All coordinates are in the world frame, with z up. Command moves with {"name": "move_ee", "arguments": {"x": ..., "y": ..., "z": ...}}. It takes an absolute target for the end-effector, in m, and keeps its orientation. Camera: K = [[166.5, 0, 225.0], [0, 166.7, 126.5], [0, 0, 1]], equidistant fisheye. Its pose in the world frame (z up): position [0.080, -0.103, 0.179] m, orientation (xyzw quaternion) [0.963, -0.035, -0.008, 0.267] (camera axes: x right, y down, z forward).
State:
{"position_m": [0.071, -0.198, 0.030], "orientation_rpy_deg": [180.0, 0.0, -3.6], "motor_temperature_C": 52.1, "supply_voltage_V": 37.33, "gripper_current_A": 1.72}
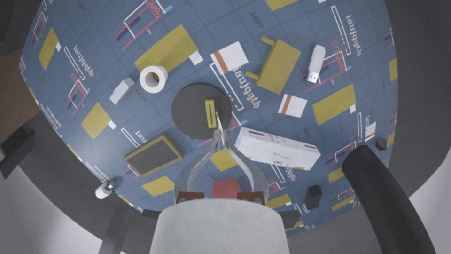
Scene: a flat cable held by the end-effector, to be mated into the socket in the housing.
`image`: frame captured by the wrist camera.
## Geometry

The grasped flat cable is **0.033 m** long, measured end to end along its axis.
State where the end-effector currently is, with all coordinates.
[0.071, -0.198, 0.030]
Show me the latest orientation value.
[180.0, 0.0, -3.6]
